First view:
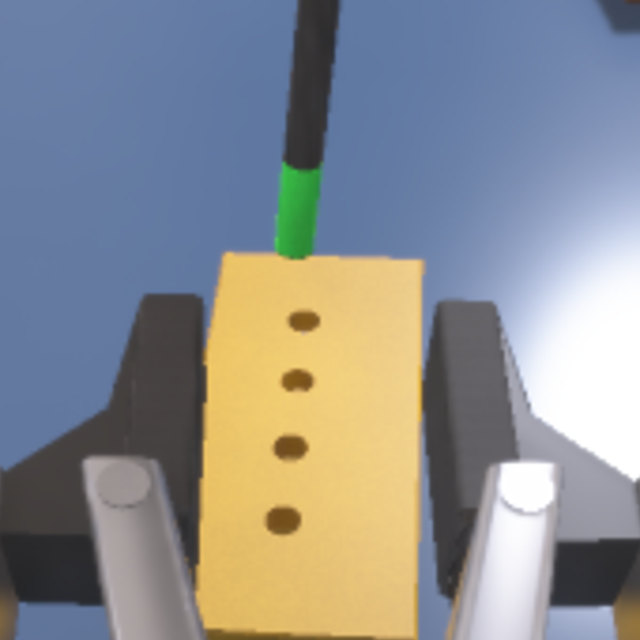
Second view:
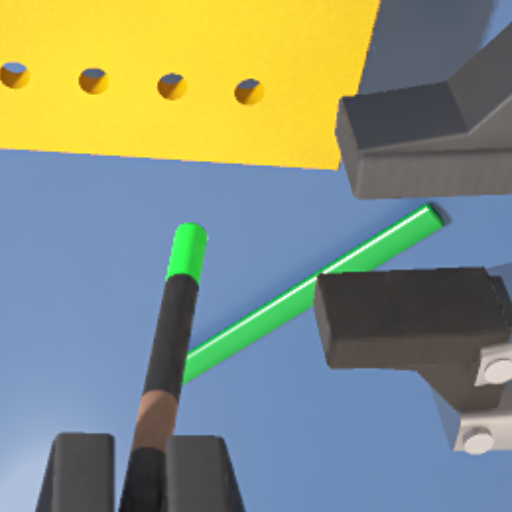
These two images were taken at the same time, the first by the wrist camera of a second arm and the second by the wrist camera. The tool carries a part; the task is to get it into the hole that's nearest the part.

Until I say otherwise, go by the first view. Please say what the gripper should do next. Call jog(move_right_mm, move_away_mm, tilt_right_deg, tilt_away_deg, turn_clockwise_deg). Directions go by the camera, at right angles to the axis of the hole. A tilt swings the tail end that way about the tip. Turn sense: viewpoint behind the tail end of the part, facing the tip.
jog(-1.5, 1.6, -6, -8, 0)
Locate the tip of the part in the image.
(294, 249)
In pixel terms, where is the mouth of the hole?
(290, 447)
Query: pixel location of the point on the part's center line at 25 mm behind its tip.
(314, 48)
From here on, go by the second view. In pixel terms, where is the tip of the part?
(191, 236)
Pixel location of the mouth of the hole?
(172, 86)
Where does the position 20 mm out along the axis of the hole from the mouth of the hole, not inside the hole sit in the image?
(176, 166)
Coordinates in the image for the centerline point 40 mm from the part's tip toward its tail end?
(153, 437)
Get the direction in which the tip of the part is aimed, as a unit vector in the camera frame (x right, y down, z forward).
[0.11, -0.71, 0.69]
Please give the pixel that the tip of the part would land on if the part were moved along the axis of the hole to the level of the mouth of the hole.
(182, 78)
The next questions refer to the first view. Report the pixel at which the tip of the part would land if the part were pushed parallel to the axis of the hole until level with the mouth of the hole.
(301, 456)
